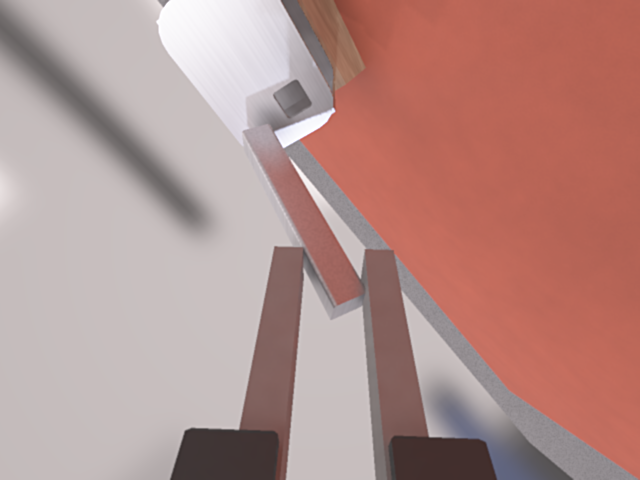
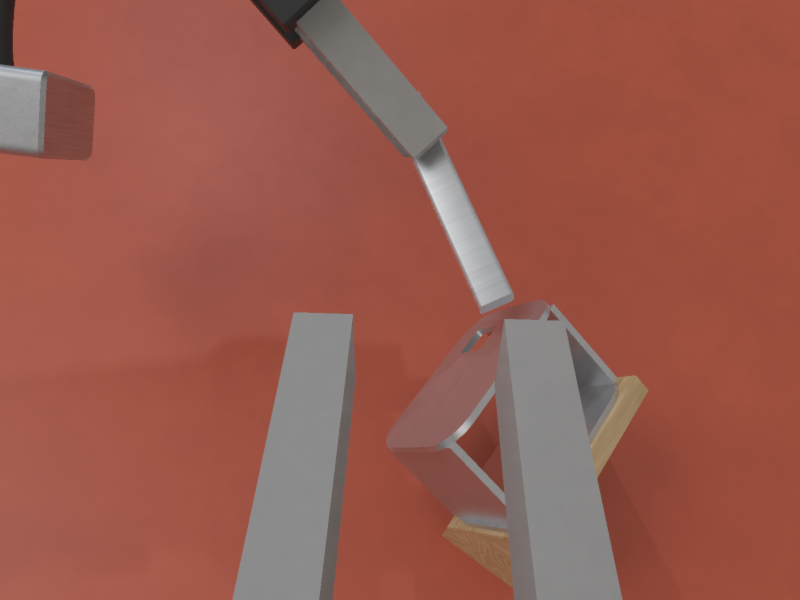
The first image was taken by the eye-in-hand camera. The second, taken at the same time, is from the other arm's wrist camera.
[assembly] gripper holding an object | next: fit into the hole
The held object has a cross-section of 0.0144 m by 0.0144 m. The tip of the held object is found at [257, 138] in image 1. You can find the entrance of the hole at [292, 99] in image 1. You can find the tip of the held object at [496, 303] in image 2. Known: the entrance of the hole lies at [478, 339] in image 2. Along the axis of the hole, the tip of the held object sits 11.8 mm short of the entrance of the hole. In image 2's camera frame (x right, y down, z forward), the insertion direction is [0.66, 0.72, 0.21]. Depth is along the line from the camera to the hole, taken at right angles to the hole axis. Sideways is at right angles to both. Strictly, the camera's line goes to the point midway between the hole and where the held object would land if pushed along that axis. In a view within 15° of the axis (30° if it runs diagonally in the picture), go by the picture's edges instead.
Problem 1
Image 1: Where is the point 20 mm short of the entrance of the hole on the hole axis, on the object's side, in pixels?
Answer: [288, 115]
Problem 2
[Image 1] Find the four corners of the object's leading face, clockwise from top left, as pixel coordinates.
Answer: [241, 130], [270, 123], [271, 146], [244, 153]
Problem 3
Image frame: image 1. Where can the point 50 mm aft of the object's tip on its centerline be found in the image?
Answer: [299, 216]
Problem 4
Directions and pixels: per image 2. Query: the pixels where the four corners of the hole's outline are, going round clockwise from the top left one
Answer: [478, 329], [498, 324], [479, 349], [460, 353]
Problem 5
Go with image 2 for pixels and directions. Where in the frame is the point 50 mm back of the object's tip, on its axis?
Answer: [446, 194]
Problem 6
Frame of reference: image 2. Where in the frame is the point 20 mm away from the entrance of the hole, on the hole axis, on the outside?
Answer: [448, 305]
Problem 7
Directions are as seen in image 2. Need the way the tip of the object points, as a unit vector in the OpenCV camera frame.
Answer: [0.37, 0.89, -0.26]
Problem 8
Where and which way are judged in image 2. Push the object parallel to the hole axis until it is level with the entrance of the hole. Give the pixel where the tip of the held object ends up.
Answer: [515, 325]
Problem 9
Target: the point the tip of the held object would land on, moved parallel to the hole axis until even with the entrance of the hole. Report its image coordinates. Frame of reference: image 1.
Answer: [261, 128]
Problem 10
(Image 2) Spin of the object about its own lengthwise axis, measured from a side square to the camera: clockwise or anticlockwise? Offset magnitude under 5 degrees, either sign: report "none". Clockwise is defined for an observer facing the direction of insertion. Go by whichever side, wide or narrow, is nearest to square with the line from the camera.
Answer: none
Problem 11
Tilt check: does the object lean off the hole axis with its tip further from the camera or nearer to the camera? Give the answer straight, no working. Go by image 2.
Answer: nearer
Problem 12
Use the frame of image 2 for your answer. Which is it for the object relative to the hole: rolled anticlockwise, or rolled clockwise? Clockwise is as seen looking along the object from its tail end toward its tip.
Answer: clockwise
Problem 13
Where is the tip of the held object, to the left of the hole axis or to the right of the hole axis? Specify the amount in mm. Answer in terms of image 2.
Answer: right, 15 mm
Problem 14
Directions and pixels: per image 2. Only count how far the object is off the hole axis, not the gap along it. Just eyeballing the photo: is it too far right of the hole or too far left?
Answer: It's too far right.
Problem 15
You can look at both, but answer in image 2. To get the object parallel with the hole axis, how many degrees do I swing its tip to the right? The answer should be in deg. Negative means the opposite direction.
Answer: 17
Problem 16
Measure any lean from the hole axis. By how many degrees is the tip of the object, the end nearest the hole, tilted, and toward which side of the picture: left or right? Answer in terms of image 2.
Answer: 17° to the left
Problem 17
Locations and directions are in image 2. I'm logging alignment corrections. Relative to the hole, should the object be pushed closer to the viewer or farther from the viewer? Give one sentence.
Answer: It should be pushed farther from the viewer.
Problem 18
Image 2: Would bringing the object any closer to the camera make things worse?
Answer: Yes
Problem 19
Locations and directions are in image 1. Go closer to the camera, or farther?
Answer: Closer.
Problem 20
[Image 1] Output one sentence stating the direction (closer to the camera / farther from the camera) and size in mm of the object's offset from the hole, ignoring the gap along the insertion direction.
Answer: The object is 20 mm farther from the camera.
